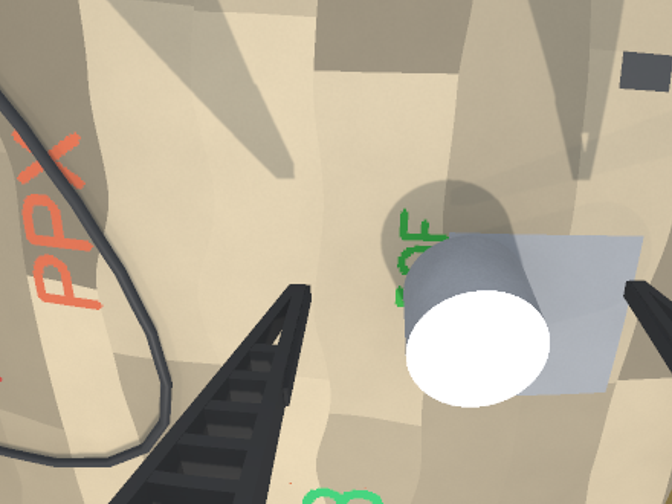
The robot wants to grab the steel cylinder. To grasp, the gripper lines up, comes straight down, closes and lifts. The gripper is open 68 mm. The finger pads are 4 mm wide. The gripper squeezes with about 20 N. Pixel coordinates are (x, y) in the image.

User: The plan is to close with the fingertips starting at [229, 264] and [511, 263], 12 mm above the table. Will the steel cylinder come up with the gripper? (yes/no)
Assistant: no
